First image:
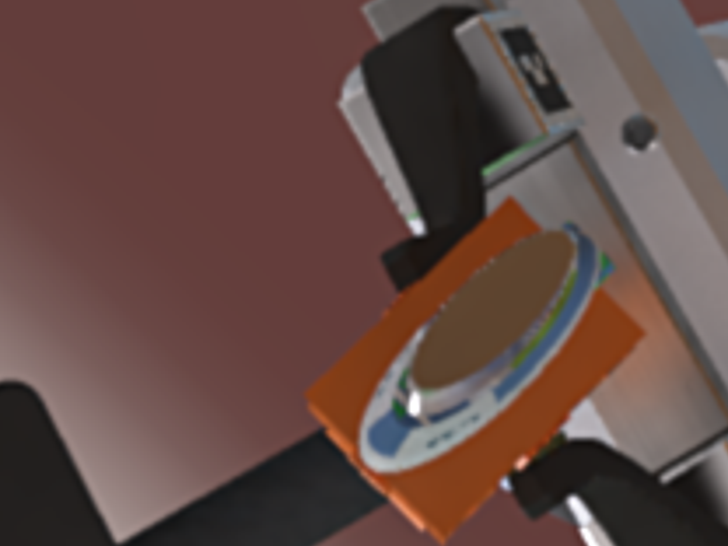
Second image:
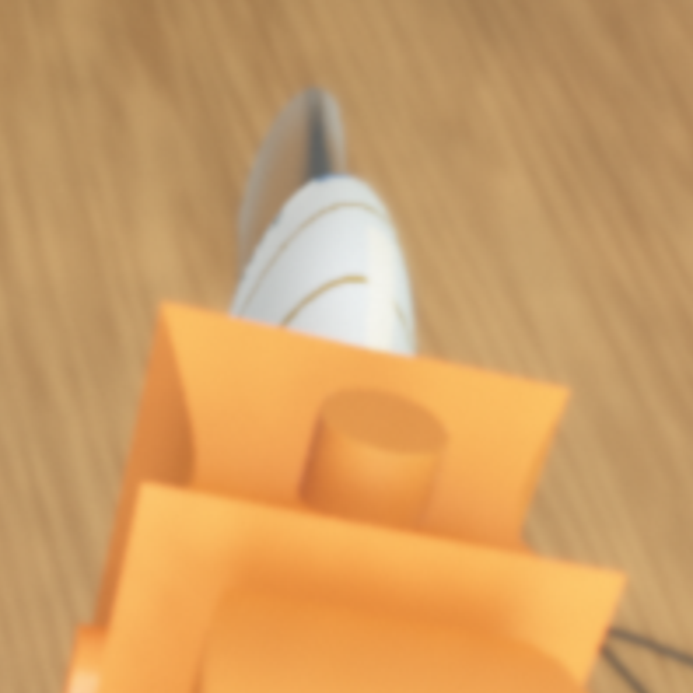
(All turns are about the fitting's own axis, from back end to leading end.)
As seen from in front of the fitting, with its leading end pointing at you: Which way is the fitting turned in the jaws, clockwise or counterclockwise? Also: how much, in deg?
counterclockwise, 14 deg

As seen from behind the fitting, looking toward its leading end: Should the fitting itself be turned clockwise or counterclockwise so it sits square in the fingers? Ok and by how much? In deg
counterclockwise, 14 deg
